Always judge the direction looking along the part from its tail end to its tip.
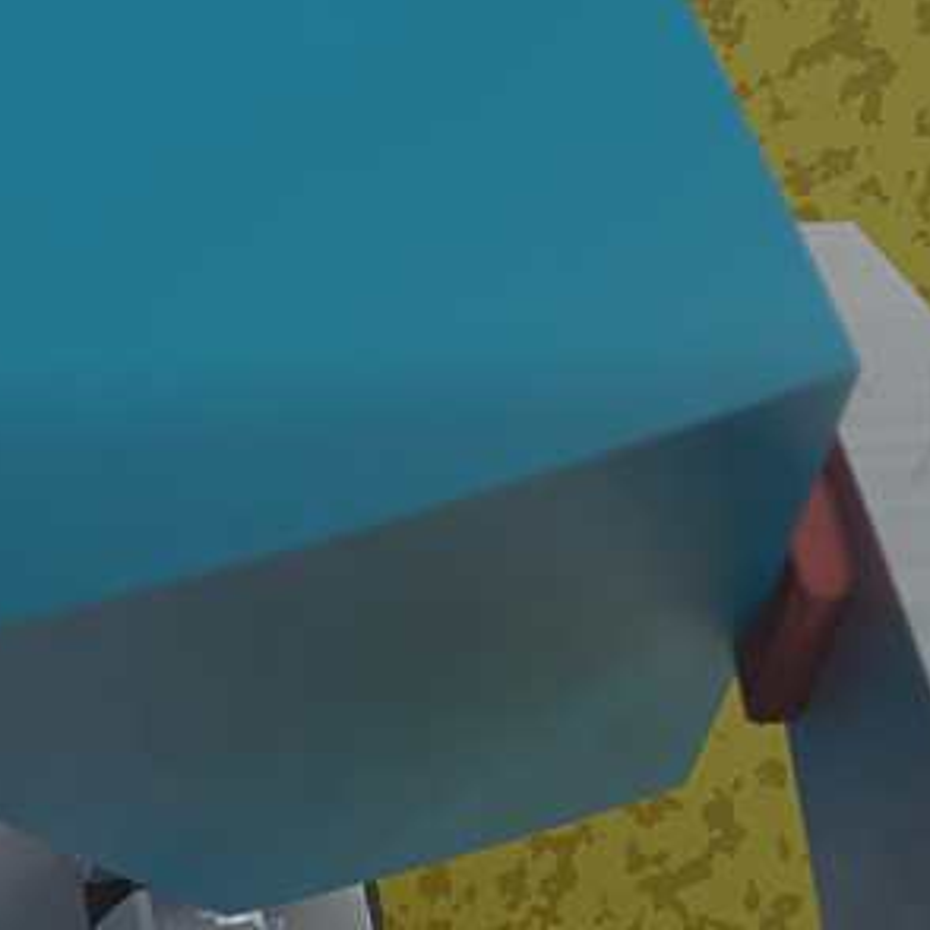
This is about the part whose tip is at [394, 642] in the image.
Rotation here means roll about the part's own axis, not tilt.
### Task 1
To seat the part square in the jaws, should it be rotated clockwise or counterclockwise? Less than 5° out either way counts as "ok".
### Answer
Clockwise
